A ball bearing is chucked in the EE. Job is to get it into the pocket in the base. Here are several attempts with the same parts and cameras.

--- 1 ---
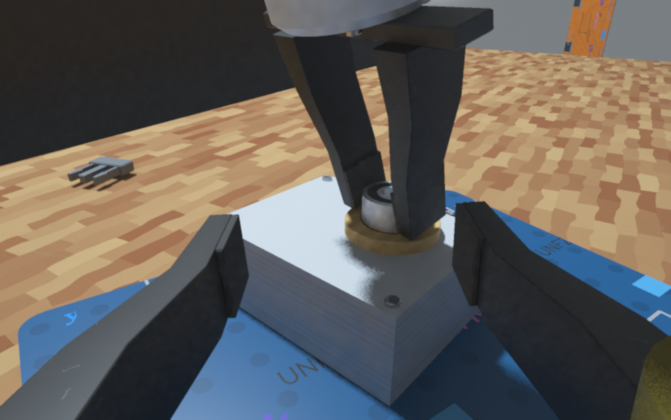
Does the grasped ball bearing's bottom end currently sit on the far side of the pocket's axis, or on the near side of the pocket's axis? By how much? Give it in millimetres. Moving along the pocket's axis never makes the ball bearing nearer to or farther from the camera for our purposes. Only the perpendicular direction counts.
0 mm

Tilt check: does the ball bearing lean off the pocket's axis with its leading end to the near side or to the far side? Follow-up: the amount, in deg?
0.2° to the far side

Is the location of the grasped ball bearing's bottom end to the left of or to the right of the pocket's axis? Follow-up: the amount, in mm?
0 mm
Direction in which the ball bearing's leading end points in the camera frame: [-0.01, 0.90, 0.44]

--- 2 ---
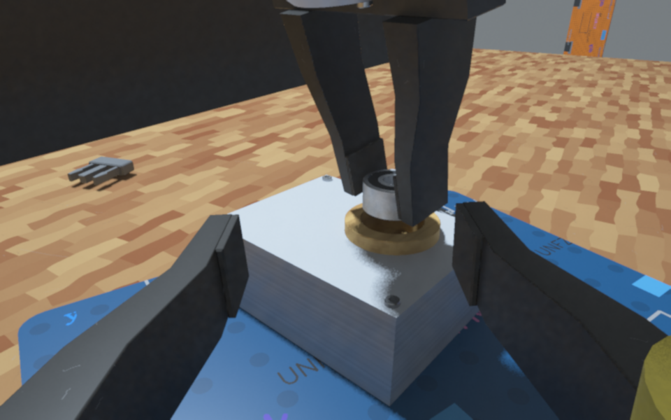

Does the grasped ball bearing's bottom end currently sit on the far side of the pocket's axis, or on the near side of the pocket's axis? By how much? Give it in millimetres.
0 mm

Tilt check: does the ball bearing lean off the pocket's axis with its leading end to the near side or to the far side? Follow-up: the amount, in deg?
0.0°

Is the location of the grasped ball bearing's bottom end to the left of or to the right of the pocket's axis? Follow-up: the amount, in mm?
0 mm
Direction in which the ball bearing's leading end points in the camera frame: [-0.01, 0.90, 0.44]

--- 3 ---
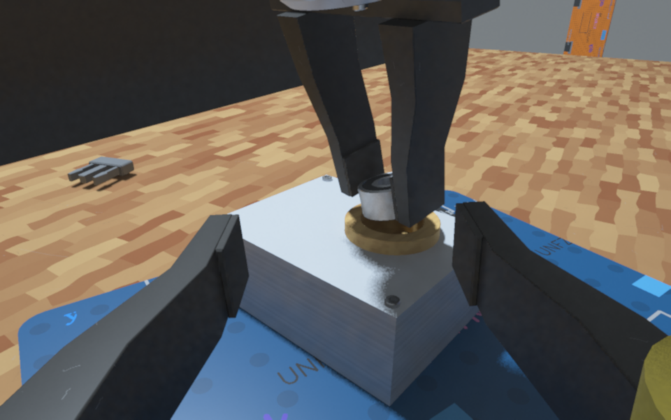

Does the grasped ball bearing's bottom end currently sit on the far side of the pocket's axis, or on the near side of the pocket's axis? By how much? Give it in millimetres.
0 mm

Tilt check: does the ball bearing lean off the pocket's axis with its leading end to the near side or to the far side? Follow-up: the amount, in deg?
4.1° to the near side

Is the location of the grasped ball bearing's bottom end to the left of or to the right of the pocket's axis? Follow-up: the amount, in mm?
0 mm
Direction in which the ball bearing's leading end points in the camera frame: [0.20, 0.92, 0.34]

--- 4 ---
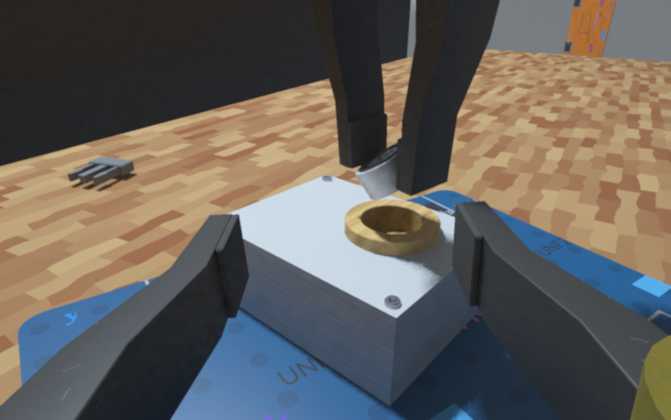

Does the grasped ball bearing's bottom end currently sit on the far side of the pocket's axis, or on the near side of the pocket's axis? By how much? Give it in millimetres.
3 mm to the near side

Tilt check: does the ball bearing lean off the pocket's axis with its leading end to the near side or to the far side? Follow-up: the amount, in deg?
4.9° to the near side

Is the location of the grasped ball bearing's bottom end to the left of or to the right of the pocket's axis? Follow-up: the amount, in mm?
1 mm right
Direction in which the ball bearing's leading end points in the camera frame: [0.54, 0.81, 0.24]

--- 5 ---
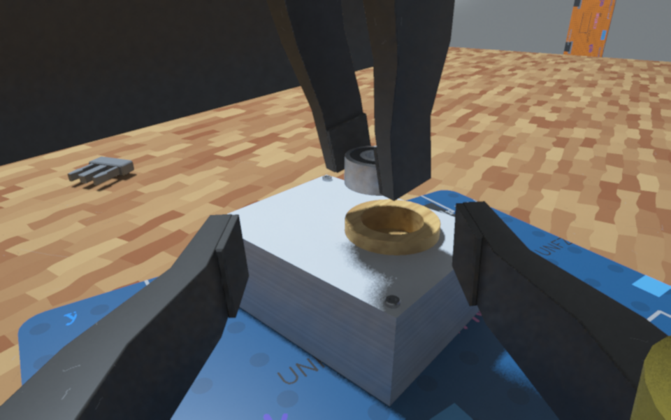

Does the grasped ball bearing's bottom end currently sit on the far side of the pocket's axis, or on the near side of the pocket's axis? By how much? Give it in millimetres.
1 mm to the near side

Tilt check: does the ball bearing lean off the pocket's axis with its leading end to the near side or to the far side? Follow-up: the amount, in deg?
0.4° to the near side

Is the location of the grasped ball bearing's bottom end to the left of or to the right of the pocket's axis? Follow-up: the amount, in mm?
8 mm left
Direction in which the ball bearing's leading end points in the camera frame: [-0.02, 0.90, 0.44]

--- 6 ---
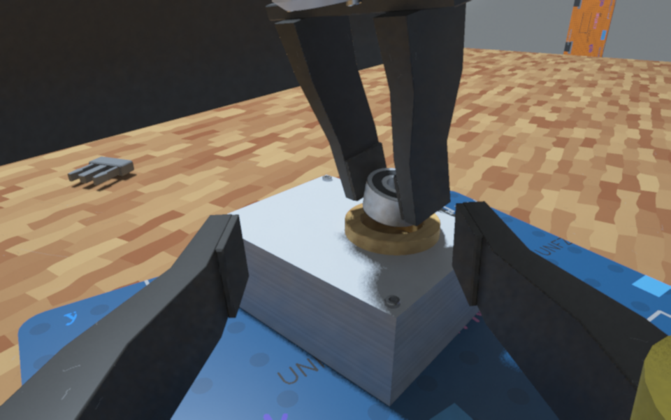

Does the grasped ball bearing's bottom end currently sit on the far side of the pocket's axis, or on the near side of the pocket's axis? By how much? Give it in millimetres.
0 mm

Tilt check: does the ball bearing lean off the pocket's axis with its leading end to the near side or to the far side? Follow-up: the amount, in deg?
8.4° to the far side

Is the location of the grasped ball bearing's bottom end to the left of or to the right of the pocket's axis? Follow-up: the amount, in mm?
0 mm
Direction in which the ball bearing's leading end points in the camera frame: [-0.14, 0.81, 0.58]
